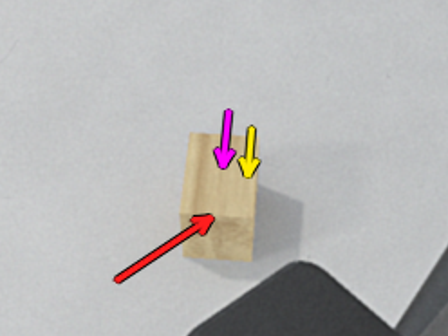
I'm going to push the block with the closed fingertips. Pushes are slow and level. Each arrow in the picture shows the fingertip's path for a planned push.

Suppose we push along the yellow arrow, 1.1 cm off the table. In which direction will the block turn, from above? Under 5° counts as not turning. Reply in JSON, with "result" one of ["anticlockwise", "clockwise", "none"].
{"result": "clockwise"}
